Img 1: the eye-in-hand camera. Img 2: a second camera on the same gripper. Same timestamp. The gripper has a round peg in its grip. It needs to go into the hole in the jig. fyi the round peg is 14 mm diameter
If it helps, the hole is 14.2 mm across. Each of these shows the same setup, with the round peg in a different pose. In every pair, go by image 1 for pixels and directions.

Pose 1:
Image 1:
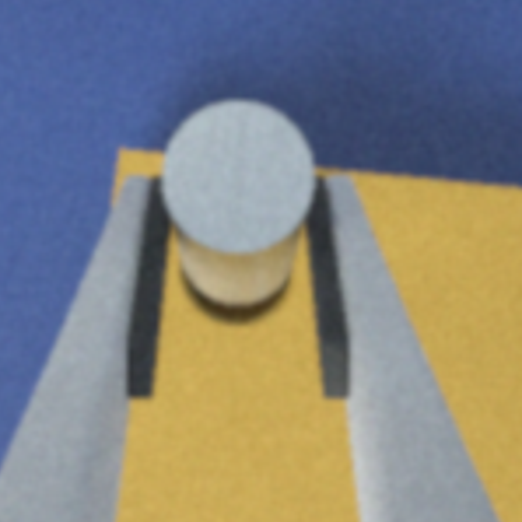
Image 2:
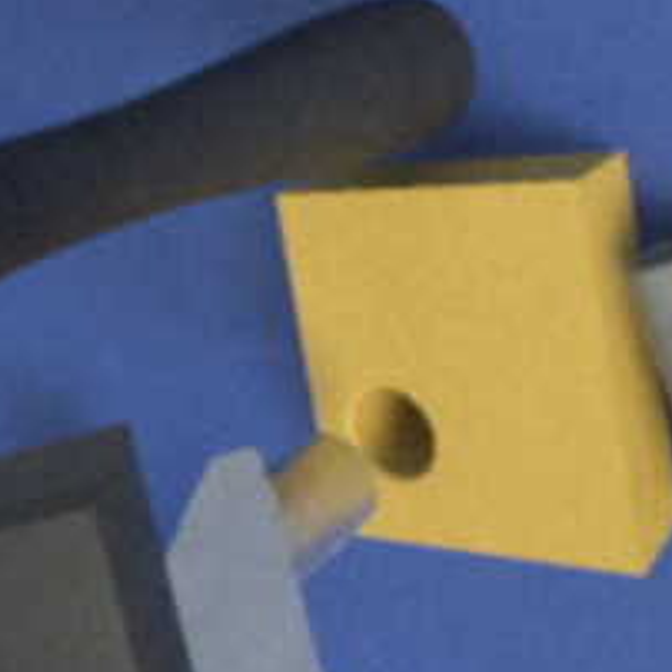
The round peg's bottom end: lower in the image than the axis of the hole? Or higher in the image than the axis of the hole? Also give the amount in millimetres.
0 mm
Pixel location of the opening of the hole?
(238, 262)

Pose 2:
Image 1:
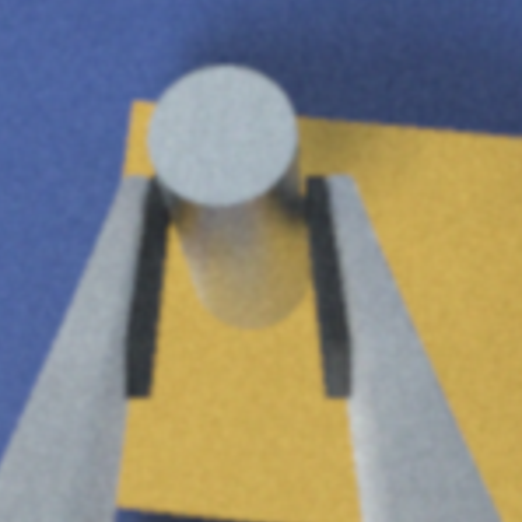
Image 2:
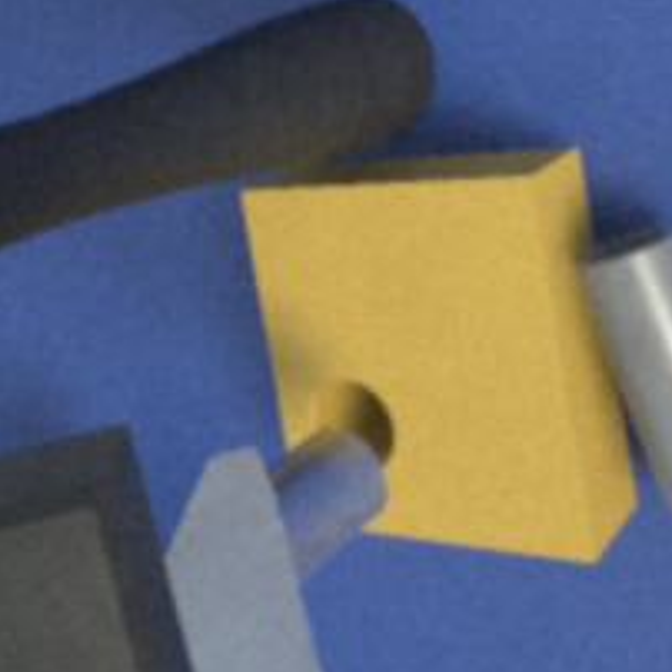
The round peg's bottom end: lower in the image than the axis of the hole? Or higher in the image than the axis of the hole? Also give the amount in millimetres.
10 mm lower
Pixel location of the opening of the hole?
(250, 211)
